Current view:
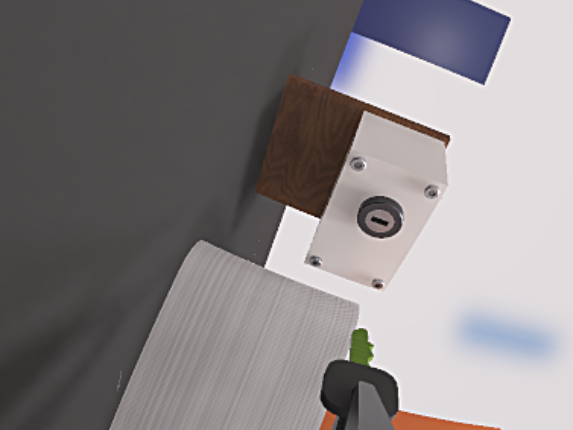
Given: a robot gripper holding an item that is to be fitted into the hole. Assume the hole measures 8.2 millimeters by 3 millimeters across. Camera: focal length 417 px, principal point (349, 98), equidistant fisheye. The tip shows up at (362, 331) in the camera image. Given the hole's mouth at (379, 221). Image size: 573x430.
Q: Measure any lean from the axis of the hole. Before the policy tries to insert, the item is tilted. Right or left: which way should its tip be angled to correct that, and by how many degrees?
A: Right, 4.6 degrees
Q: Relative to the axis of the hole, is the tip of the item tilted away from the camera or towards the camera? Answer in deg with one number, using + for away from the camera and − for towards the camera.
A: 18.7
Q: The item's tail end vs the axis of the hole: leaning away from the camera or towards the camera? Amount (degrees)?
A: Towards, 18.7°
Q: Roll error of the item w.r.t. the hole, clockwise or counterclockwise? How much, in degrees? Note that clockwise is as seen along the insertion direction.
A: Unclear from this view: probably between 11.0° clockwise and 18.0° counterclockwise. A closer look or another angle would help.
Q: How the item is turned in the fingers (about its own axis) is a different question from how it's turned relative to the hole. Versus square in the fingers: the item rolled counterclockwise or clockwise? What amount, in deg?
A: Unclear from this view: somewhere between 14.0° clockwise and 15.0° counterclockwise. A closer look or another angle would help.
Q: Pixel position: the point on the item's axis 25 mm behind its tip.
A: (361, 376)
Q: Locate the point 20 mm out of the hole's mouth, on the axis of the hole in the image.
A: (374, 249)
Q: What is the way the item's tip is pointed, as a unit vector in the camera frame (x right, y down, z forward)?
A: [0.05, -0.05, 1.00]
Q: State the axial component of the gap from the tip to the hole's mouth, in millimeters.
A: 64.7 mm
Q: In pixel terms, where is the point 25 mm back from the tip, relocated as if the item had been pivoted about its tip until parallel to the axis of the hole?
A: (351, 391)
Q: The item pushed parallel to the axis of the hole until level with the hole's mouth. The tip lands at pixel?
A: (382, 221)
